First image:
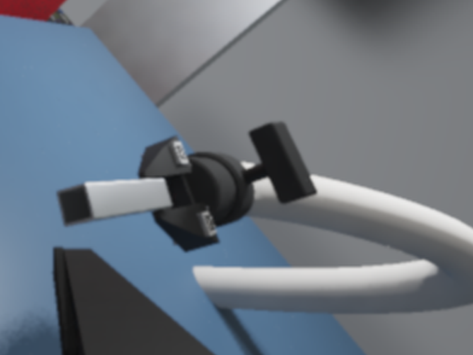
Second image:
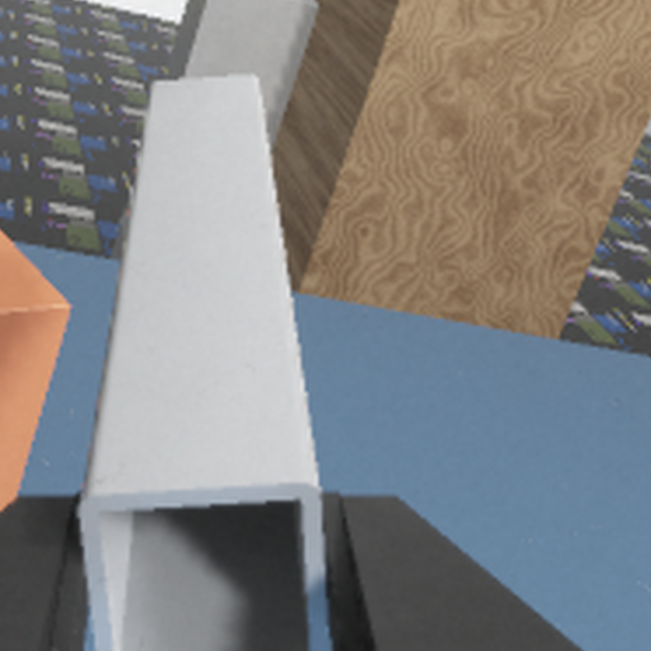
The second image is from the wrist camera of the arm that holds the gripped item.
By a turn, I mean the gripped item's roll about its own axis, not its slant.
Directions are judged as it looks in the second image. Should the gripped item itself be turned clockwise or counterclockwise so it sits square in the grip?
Clockwise

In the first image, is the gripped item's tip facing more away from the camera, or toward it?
Toward
